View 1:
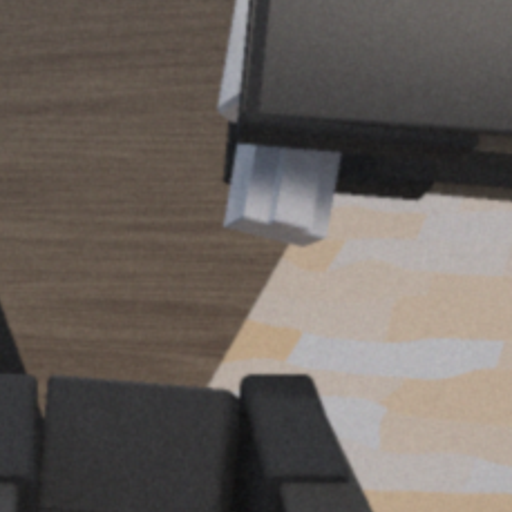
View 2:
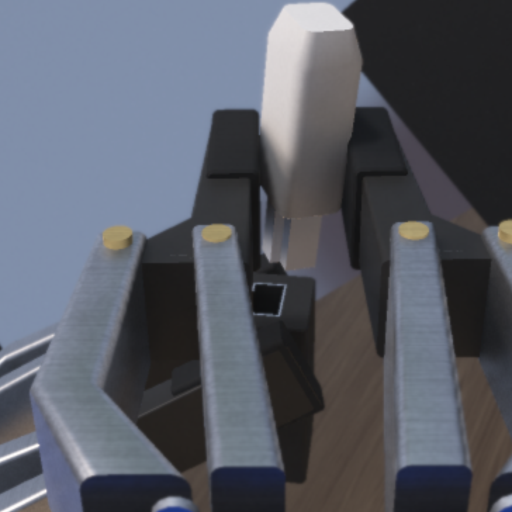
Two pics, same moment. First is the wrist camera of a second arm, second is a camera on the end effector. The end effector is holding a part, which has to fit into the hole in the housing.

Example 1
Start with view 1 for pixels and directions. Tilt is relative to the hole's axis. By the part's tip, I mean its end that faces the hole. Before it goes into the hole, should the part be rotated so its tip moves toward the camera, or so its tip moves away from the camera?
It should be rotated so its tip moves away from the camera.
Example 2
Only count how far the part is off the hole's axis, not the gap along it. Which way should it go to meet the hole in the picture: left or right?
Left
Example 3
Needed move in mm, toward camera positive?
5.8 mm
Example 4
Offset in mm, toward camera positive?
-5.8 mm
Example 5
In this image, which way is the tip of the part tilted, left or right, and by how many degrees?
Left, 4 degrees
